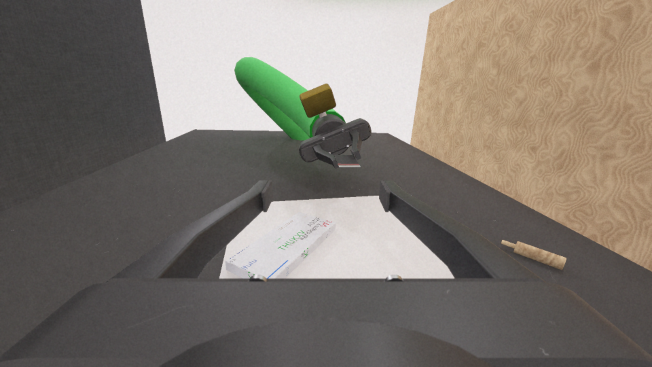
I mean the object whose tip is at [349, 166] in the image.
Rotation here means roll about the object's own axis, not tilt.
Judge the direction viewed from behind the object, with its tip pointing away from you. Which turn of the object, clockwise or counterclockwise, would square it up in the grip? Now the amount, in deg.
Clockwise, 23°
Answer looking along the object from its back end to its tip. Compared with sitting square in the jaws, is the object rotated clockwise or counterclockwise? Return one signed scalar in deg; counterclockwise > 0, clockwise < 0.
+23
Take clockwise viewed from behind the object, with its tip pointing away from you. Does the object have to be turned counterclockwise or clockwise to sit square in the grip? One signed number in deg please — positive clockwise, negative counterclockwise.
+23
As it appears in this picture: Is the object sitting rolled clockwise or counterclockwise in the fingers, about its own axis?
Clockwise
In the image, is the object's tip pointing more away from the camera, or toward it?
Toward
